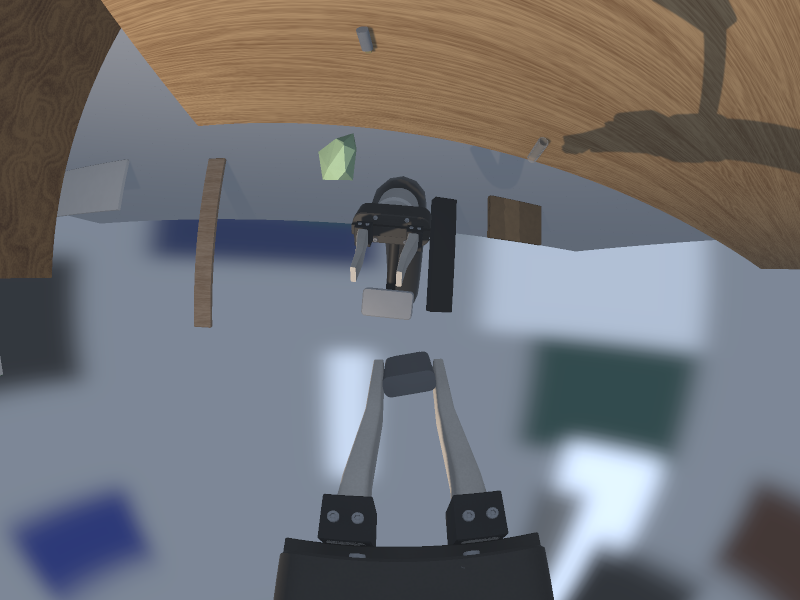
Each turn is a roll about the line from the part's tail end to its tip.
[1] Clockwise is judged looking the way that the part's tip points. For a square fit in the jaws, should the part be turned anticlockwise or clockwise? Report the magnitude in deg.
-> Clockwise, 10°
